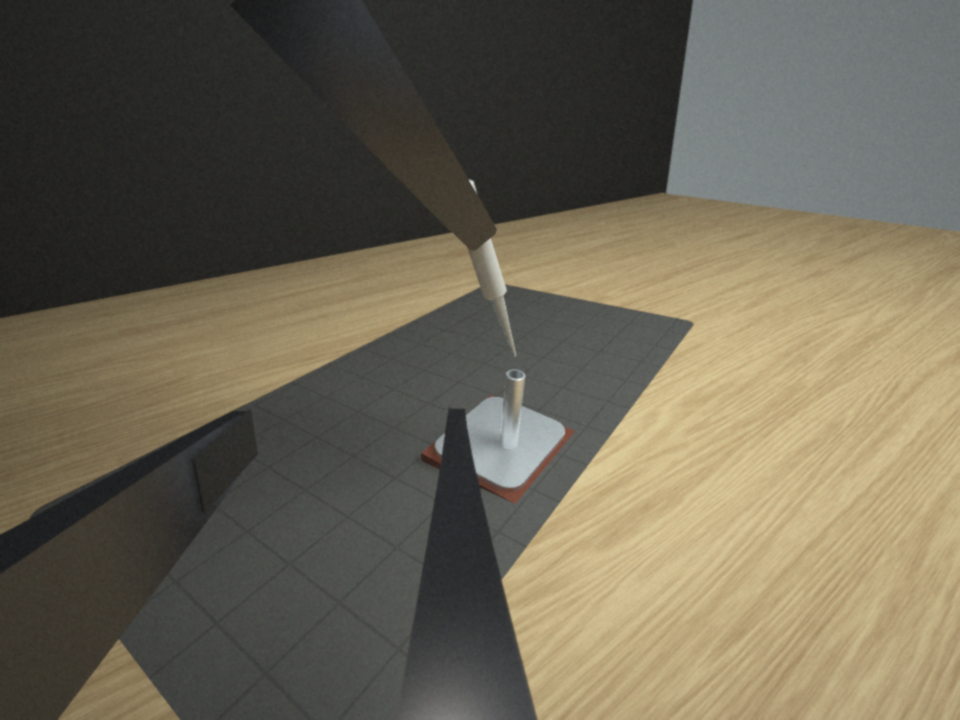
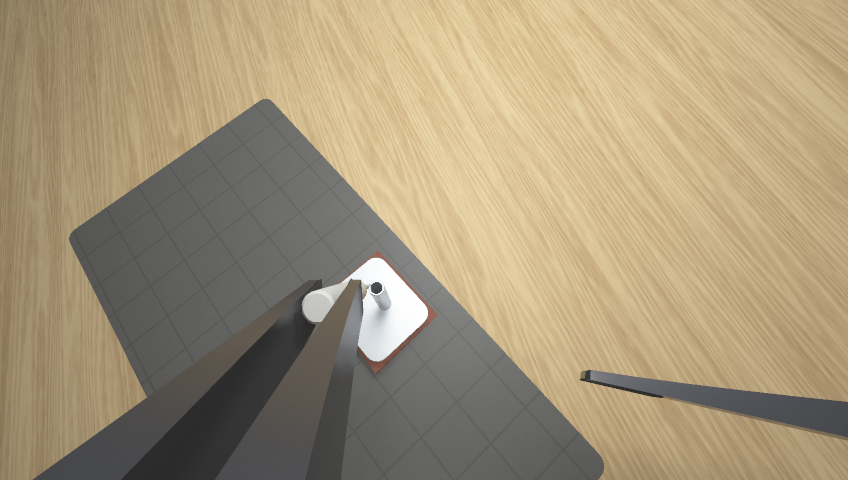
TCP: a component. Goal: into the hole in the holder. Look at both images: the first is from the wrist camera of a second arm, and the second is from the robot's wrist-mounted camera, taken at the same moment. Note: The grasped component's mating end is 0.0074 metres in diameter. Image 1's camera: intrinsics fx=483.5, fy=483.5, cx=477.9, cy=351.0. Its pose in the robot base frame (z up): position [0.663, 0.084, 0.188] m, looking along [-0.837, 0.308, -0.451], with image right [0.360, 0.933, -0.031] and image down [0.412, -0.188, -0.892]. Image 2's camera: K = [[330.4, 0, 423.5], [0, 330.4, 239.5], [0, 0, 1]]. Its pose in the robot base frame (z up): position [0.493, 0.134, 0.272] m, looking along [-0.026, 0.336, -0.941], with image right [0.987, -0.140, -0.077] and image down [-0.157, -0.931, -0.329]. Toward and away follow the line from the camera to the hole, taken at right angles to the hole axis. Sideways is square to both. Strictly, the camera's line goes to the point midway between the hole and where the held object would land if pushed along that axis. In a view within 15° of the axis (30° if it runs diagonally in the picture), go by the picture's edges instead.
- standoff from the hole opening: 10.5 mm
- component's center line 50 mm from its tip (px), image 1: [489, 275]
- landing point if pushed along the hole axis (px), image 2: [372, 288]
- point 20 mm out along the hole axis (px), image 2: [372, 279]
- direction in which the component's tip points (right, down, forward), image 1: [0.30, 0.80, 0.52]
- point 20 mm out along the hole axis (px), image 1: [518, 342]
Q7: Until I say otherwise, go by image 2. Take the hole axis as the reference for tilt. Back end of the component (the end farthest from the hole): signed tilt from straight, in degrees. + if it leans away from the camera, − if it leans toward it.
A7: -17°
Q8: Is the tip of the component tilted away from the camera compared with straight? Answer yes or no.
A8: yes
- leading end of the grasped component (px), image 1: [515, 355]
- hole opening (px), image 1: [515, 374]
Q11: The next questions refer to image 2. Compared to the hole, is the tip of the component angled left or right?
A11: Right.
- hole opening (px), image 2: [376, 287]
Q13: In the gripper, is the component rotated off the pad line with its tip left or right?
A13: right
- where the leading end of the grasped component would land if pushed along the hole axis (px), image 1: [513, 372]
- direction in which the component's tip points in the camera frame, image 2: [0.03, 0.05, 1.00]
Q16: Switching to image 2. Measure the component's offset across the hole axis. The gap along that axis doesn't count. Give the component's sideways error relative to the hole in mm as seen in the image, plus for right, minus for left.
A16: -2.4 mm
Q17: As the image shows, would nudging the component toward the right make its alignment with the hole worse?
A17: No
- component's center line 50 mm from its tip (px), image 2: [350, 293]
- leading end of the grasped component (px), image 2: [370, 284]
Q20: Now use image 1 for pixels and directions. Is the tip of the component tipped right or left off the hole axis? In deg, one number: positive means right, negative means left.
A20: +20
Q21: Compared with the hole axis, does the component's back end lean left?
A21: yes
